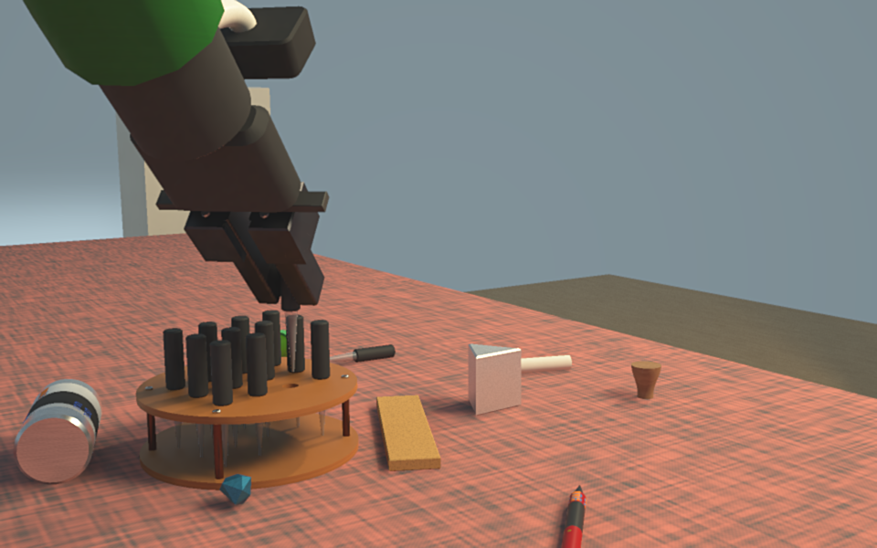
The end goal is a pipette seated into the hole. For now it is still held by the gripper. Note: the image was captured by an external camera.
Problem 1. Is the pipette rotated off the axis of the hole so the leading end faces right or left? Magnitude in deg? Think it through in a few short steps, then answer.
Leading end at (292, 371)
30 mm back along its center line: (291, 324)
If it were straight, that would be at (291, 324)
The difference has a component of 0.0 px right
At about 1.63 px/mm, that's 0.0 / 1.63 = 0.0 mm
Its top leans asin(0.0 / 30) = 0° that way
=> 0°
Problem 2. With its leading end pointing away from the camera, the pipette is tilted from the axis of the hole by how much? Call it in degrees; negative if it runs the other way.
0
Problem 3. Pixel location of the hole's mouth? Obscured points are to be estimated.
(290, 385)
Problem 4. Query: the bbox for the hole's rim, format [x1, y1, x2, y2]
[282, 383, 298, 388]
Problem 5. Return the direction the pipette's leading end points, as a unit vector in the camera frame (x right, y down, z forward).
[0.01, 0.99, 0.16]
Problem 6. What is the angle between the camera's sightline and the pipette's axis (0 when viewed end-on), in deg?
75°
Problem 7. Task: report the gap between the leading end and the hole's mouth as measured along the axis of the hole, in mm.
9.9 mm
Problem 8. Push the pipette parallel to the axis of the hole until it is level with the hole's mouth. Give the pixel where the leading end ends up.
(293, 386)
